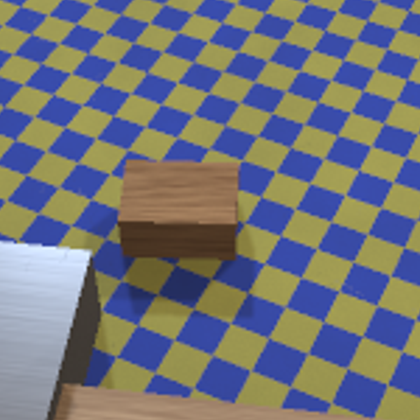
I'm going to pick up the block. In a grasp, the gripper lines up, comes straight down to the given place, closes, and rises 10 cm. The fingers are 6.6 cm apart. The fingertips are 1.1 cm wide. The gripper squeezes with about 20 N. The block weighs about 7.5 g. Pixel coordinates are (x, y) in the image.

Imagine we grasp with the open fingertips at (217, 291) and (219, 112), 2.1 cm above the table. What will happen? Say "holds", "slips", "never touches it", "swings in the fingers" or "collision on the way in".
never touches it
